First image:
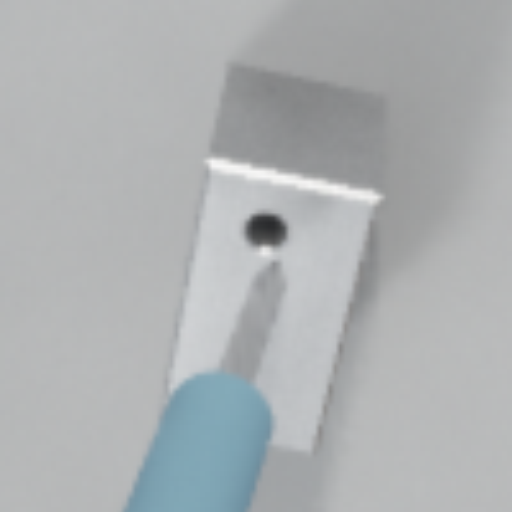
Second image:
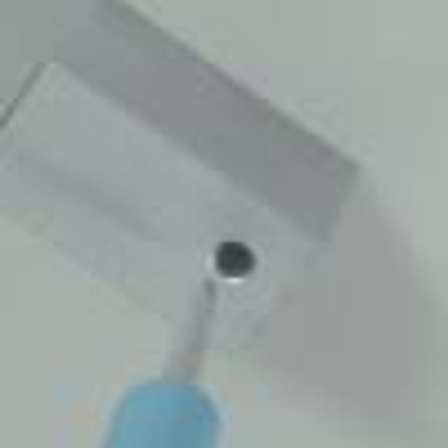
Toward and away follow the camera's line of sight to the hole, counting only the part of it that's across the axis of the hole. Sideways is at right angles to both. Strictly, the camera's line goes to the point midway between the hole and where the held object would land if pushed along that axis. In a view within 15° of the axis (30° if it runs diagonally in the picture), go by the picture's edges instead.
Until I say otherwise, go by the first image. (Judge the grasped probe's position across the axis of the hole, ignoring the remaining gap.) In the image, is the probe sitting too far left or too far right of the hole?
Right

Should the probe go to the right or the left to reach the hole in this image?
The left

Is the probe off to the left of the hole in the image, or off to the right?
It's off to the right.

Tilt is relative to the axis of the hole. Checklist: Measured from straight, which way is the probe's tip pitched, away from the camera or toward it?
The tip is pitched 6° away from the camera.

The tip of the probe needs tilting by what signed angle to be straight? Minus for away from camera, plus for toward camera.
+6°

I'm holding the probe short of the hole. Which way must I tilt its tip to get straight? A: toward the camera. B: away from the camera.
A

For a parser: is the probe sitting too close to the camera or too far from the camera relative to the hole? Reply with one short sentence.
It is too far from the camera.

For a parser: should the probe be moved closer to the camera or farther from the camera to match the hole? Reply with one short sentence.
It should be moved closer to the camera.

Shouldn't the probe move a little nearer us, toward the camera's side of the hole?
Yes

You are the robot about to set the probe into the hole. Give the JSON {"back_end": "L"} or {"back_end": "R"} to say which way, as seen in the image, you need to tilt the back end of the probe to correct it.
{"back_end": "R"}

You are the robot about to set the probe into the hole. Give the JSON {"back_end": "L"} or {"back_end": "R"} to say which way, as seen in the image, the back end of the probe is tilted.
{"back_end": "L"}
